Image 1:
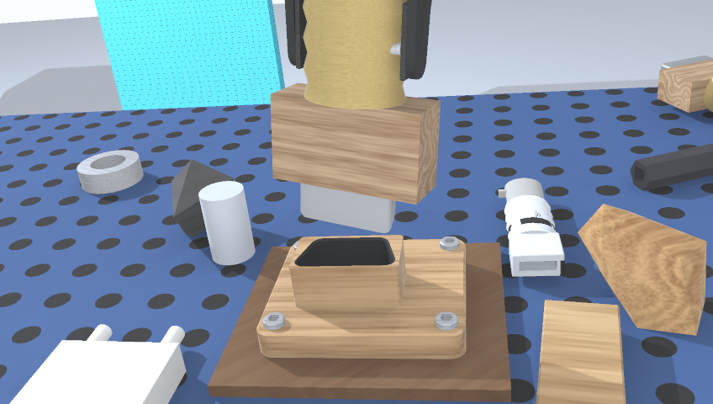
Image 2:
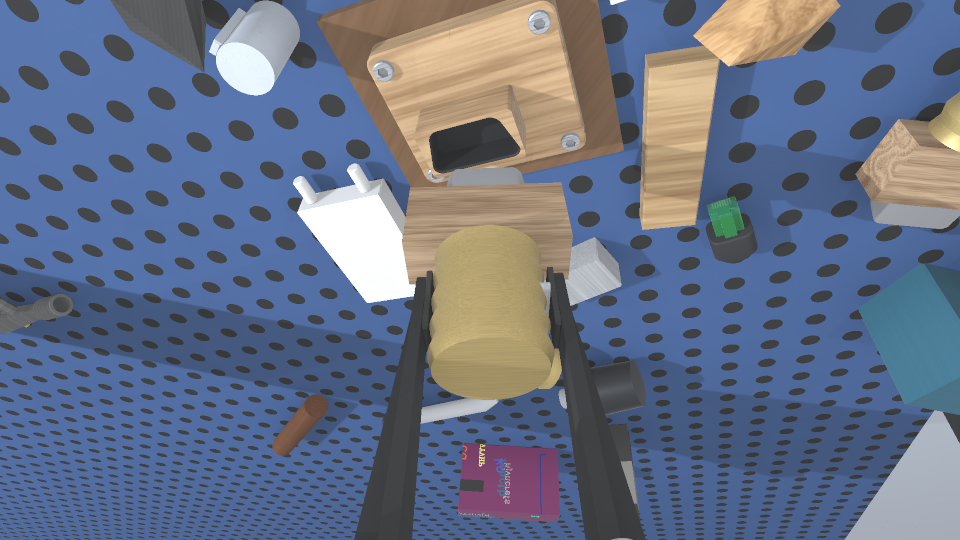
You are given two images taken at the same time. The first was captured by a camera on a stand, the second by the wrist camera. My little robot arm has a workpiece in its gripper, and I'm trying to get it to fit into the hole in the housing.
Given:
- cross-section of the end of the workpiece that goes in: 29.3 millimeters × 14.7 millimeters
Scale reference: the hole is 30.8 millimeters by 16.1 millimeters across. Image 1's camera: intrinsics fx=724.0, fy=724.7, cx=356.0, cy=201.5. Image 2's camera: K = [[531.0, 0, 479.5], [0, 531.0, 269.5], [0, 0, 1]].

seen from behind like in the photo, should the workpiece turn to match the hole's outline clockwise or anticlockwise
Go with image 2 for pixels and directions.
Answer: anticlockwise
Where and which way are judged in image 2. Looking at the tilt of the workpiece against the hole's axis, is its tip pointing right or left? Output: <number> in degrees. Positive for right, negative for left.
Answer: -3.3
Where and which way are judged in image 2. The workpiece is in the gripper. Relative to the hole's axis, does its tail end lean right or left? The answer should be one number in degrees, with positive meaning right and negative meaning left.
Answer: 3.3
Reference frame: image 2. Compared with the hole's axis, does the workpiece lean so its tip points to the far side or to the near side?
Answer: far side
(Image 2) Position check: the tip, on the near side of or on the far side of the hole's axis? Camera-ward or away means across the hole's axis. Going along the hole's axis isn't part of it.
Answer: far side
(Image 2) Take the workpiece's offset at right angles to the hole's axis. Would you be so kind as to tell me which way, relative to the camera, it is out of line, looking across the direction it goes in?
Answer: Away from the camera
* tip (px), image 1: (353, 216)
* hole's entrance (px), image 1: (347, 251)
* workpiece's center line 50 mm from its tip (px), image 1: (355, 50)
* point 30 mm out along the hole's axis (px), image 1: (336, 166)
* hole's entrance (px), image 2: (470, 145)
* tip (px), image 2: (485, 186)
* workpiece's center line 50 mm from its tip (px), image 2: (488, 295)
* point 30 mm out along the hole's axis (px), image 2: (463, 205)
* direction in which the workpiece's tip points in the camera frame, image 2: [-0.01, -0.68, 0.73]
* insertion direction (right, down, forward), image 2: [0.06, -0.76, 0.64]
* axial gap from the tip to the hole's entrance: 15.8 mm
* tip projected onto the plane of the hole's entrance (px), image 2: (488, 156)
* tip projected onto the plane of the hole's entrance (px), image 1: (358, 261)
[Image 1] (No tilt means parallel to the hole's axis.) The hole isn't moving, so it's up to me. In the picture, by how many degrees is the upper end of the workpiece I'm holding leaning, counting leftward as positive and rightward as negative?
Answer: -6.8°
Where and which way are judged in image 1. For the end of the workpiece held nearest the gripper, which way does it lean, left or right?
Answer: right
